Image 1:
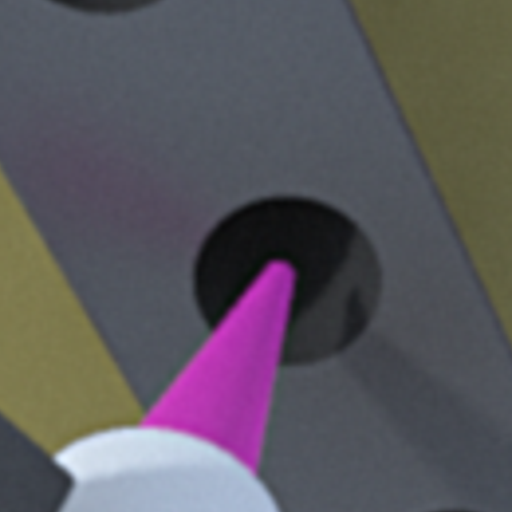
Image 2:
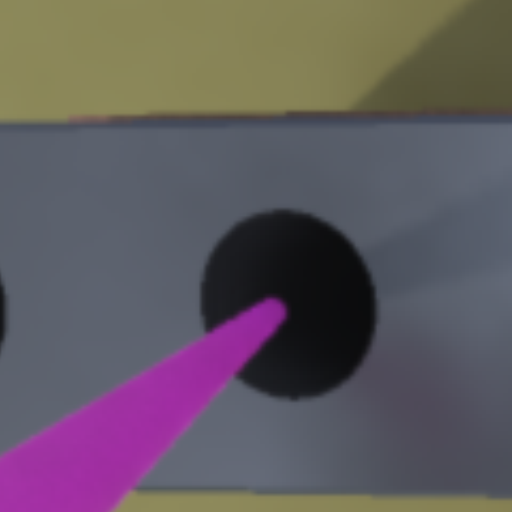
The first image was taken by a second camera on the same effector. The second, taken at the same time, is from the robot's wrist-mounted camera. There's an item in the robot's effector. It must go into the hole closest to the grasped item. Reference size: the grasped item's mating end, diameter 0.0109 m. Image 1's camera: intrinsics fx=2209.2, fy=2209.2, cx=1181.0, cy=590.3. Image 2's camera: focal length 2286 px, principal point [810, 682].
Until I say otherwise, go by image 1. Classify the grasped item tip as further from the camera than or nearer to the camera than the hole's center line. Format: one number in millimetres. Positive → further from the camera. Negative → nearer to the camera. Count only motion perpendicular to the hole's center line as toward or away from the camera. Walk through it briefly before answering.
Image 1: tip at [280, 274], hole at [289, 282]
Image 2: tip at [274, 310], hole at [288, 305]
Let g be the gap along the axis, d the offset away from image 1's camera, and s the offset to the right in image 1
s ≈ -0.4 mm
In image 1 it looks -0.9 mm out along the axis: 0.32 g + 0.95 d = -0.9
In image 2 it looks 1.3 mm out along the axis: 0.41 g - 0.9 d - 0.13 s = 1.3
Solving: g = 0.6 mm, d = -1.1 mm
Answer: -1.1

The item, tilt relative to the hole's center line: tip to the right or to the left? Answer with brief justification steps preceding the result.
Tip at [280, 274]
30 mm back along its center line: [220, 403]
If it were straight, that would be at [338, 384]
The difference has a component of 113.9 px to the left
At about 13.12 px/mm, that's 113.9 / 13.12 = 8.7 mm
Its rear end leans asin(8.7 / 30) = 17° that way, so its tip points to the right
Answer: right

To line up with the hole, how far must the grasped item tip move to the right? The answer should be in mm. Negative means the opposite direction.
+0.4

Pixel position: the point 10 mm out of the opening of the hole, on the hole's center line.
[307, 315]

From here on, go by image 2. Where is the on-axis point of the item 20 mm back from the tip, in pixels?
[163, 401]

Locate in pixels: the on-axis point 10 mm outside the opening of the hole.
[238, 314]

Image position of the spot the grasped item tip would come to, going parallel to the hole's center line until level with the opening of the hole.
[276, 310]

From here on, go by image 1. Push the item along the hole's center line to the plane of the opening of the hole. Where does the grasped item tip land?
[279, 273]

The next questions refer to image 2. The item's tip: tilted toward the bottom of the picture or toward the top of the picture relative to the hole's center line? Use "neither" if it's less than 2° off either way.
up

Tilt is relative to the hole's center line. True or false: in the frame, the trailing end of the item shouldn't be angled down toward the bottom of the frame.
True
